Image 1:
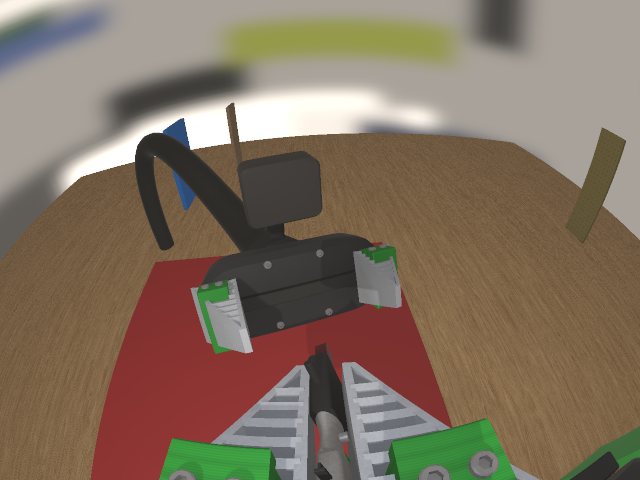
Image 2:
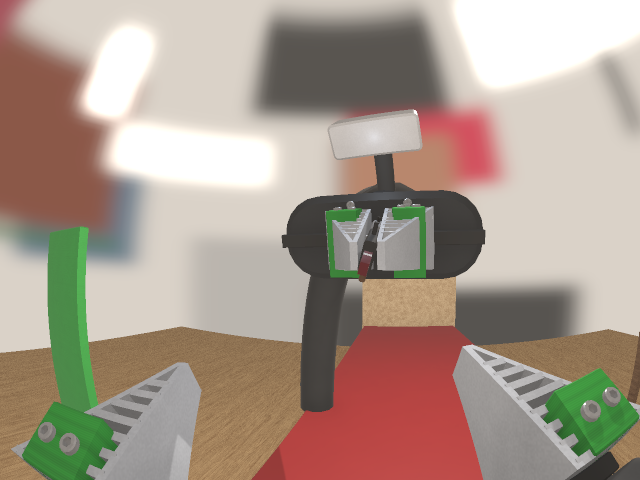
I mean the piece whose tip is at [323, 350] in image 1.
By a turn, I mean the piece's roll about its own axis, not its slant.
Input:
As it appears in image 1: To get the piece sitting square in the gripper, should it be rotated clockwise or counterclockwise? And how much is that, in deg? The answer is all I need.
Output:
18° clockwise

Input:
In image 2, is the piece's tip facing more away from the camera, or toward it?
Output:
toward

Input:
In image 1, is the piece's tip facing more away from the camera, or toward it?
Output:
away

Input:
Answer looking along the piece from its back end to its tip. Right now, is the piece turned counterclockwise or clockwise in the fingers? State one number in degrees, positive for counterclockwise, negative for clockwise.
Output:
18

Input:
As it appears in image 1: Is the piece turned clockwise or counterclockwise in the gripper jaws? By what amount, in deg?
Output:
18° counterclockwise
